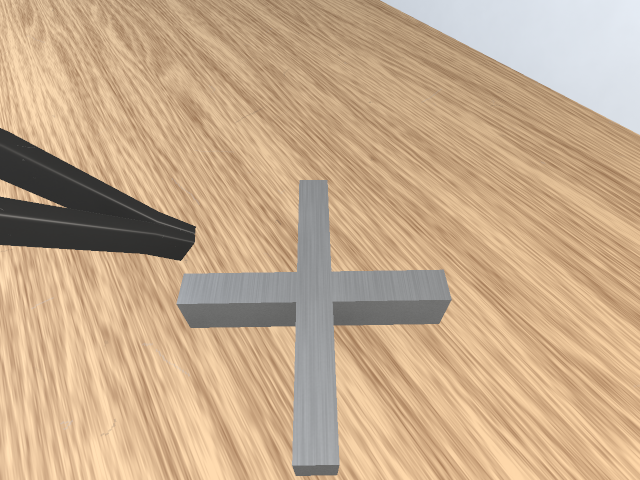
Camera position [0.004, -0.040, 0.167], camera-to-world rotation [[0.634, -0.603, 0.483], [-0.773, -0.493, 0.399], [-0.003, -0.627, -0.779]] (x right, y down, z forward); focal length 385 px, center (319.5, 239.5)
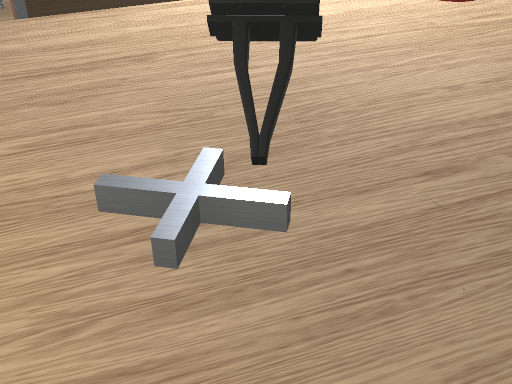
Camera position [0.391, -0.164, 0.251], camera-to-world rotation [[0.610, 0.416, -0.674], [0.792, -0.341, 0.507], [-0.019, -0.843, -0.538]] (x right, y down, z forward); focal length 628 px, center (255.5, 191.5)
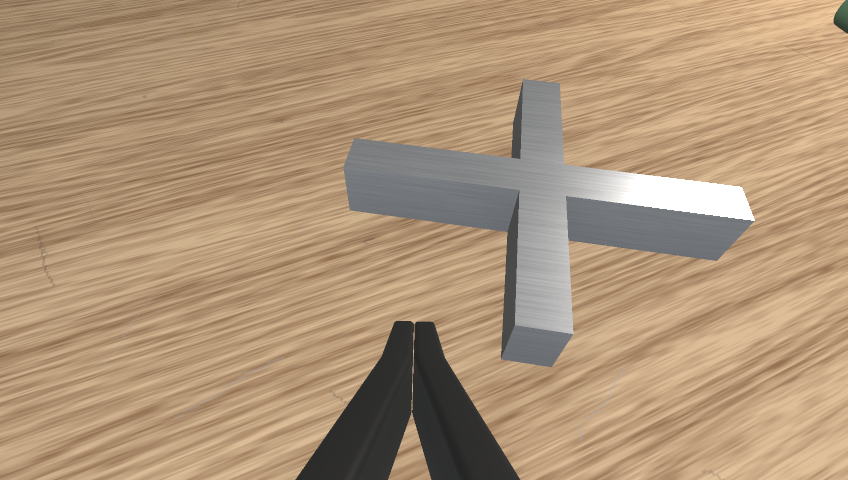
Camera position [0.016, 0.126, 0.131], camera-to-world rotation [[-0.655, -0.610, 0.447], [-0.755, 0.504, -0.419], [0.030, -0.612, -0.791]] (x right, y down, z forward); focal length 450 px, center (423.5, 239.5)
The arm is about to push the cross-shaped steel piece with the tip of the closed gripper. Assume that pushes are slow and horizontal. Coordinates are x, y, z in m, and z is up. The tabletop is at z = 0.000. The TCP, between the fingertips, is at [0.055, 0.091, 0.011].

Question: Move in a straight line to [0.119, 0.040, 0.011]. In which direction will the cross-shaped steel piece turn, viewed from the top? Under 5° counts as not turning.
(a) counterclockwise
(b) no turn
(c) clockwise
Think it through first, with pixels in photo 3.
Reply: The push goes from [413, 349] to [409, 154].
In photo 3, it goes mostly up.
The center of mass is at [535, 199].
The push's line passes left of the center of mass.
Pushing up, left of the center of mass, turns it clockwise.
Answer: c
